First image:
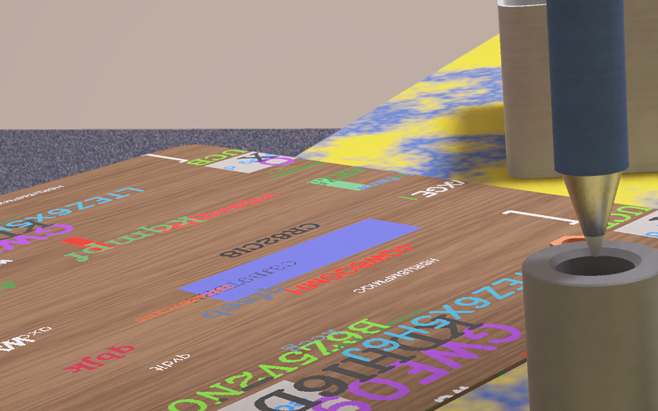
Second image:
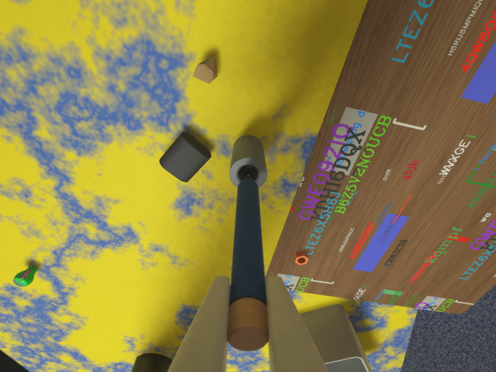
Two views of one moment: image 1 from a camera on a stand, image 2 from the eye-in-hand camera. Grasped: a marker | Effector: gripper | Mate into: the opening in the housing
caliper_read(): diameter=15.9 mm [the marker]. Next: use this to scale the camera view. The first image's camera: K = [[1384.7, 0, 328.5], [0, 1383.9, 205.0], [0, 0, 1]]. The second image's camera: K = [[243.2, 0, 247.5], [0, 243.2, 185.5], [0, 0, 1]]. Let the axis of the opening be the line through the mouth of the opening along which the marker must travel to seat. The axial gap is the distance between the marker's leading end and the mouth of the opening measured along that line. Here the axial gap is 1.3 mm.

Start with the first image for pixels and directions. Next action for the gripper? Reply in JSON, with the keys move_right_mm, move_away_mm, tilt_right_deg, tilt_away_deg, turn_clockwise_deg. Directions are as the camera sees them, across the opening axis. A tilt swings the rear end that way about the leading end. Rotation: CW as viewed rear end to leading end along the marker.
{"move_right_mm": -0.2, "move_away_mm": 0.1, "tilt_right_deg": 0, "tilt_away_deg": 0, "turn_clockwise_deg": 0}
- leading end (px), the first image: (595, 255)
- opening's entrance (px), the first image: (594, 261)
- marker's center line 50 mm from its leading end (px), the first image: (585, 28)
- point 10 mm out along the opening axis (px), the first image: (592, 217)
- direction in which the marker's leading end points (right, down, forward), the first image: [0.09, 0.96, 0.26]
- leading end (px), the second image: (248, 175)
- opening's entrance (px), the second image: (248, 174)
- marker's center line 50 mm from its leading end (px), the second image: (248, 211)
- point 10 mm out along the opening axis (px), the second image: (248, 180)
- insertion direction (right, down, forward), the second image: [0.00, -0.50, 0.86]
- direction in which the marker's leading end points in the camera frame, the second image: [0.00, -0.50, 0.86]
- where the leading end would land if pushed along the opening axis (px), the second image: (248, 174)
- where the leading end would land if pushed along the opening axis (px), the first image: (595, 261)
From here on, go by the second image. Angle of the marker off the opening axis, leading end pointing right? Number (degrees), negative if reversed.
0
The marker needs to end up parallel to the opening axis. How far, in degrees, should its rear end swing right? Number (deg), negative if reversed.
0
